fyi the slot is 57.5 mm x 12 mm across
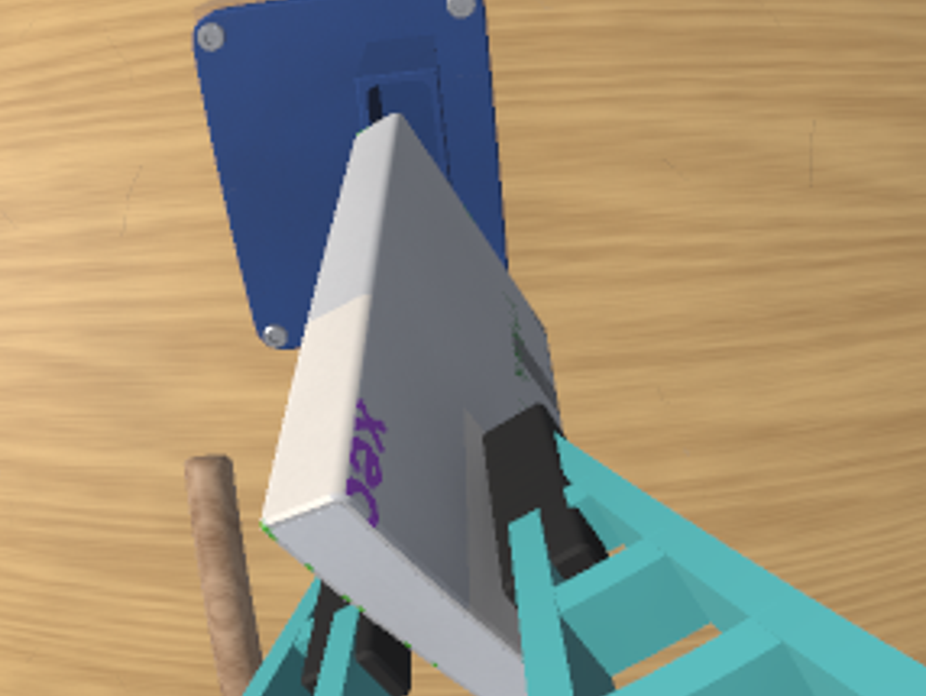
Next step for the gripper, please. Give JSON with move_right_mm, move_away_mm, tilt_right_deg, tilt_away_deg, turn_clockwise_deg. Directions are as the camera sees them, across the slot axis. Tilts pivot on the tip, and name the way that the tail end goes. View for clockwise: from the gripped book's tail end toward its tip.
{"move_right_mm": -7.8, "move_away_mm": 0.5, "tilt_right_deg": 2, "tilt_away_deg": -5, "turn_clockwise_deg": 25}
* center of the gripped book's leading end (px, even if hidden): (457, 240)
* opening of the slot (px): (415, 223)
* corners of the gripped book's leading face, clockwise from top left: (355, 135), (397, 110), (545, 331), (507, 349)
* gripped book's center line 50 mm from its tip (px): (461, 431)
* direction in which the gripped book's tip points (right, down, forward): [-0.02, -0.48, 0.88]
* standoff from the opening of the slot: 9.6 mm
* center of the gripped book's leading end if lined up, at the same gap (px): (415, 245)
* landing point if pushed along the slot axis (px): (455, 219)
